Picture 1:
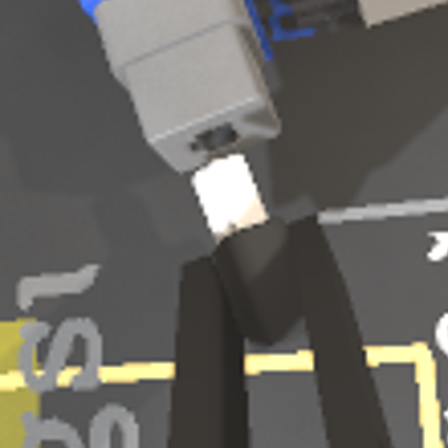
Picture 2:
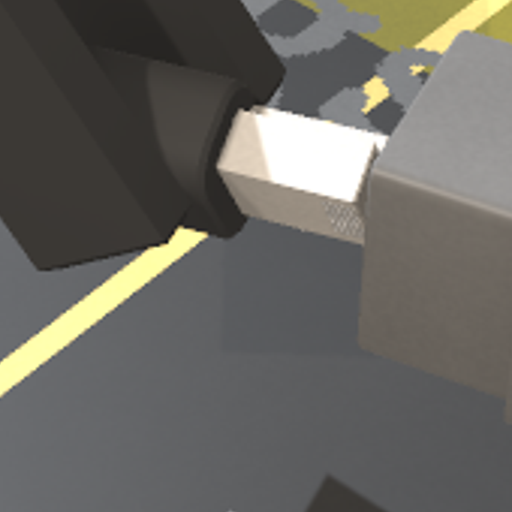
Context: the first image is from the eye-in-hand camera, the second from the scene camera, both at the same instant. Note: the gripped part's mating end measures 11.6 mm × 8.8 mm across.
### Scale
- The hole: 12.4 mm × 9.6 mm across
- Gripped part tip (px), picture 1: (219, 167)
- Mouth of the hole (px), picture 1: (218, 137)
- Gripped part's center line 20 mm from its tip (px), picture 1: (255, 258)
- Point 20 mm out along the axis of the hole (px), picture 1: (251, 230)
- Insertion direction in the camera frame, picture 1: [-0.32, -0.91, 0.27]
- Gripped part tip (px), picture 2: (376, 196)
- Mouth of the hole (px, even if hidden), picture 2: (409, 187)
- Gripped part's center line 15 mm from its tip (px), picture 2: (238, 162)
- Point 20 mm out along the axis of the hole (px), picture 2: (223, 126)
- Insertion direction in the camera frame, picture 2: [0.89, 0.29, -0.35]
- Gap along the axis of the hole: 4.2 mm
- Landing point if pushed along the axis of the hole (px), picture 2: (415, 209)
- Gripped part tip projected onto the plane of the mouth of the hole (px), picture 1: (213, 148)

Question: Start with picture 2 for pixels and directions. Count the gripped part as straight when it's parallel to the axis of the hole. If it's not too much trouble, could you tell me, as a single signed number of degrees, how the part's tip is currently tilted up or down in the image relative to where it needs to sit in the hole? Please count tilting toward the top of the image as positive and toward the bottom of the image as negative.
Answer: +4°

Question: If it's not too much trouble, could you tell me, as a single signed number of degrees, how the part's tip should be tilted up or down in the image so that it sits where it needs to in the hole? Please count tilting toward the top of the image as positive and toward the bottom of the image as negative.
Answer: -4°

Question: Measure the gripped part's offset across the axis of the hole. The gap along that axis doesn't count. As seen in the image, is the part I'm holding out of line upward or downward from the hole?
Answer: downward

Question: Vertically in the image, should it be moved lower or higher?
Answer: Higher

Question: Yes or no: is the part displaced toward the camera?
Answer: No

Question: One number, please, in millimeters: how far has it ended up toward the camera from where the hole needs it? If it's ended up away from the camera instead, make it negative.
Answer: -5.1 mm

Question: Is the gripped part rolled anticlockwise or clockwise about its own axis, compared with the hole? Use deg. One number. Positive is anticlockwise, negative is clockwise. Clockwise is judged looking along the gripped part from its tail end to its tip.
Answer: -26

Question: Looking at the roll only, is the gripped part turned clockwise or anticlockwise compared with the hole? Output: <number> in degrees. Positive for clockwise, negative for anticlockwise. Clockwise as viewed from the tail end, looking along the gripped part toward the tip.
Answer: +26

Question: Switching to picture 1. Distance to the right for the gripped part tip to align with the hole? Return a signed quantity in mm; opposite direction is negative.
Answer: +1.7
